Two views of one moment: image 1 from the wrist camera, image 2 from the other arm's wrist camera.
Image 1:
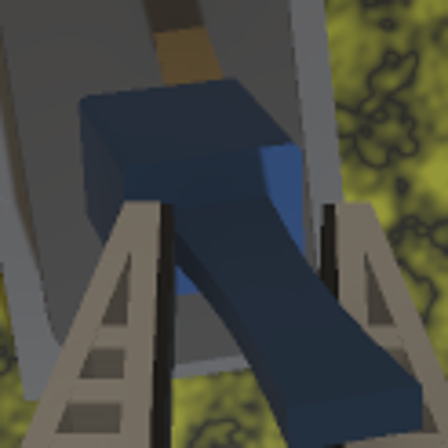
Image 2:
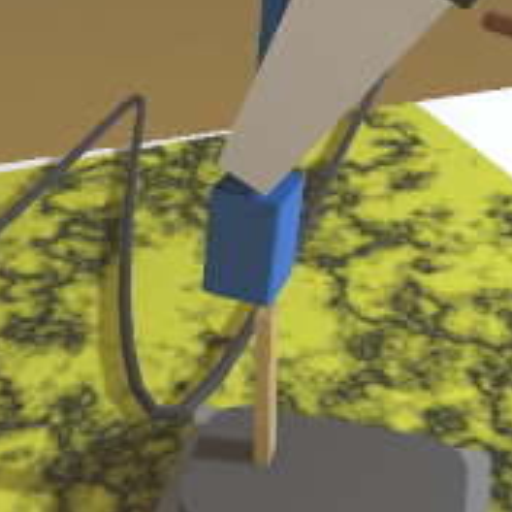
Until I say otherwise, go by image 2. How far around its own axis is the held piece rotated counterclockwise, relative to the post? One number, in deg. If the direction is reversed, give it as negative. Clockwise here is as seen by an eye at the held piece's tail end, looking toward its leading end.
-4

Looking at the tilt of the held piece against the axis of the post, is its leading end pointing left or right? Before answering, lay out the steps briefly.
Leading end at (248, 281)
50 mm back along its center line: (278, 7)
If it were straight, that would be at (245, 17)
The difference has a component of 32.7 px right
At about 6.3 px/mm, that's 32.7 / 6.3 = 5.2 mm
Its tail end leans asin(5.2 / 50) = 6° that way, so its leading end points left
=> left

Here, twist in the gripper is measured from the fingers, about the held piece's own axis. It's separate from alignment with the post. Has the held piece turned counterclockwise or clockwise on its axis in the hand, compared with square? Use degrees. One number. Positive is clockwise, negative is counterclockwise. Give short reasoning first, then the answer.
Across its leading end, its midline runs from (215, 274) to (281, 289)
Square in the fingers, that would run from (215, 273) to (281, 290)
So it's rolled about 2° counterclockwise
=> -2

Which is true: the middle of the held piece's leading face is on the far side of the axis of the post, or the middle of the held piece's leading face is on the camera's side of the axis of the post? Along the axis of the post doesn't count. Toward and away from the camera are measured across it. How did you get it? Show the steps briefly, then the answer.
Image 2: leading end at (248, 281), post at (265, 308)
Image 1: leading end at (162, 148), post at (209, 133)
Let g be the gap along the axis, d the offset away from image 2's camera, and s the offset to the right in image 2
s ≈ -3.2 mm
In image 2 it looks 4.9 mm out along the axis: 0.8 g + 0.6 d + 0.01 s = 4.9
In image 1 it looks -4.7 mm across the axis (right is positive): 1.0 d + 0.07 s = -4.7
Solving: g = 9.5 mm, d = -4.5 mm
=> camera's side

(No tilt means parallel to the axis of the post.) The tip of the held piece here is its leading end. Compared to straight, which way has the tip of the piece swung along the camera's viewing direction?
Toward the camera
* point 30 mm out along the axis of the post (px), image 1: (239, 232)
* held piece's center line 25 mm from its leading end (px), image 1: (232, 246)
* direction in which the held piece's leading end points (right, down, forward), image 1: [-0.28, -0.39, 0.88]
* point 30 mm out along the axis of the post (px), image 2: (266, 171)
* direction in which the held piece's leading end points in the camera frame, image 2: [-0.10, 0.92, 0.38]
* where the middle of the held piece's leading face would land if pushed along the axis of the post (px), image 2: (248, 323)
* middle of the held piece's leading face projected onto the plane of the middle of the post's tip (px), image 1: (156, 121)

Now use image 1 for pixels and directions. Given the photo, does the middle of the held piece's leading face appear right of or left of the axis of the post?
left

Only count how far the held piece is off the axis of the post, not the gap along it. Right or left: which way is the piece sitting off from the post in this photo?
left
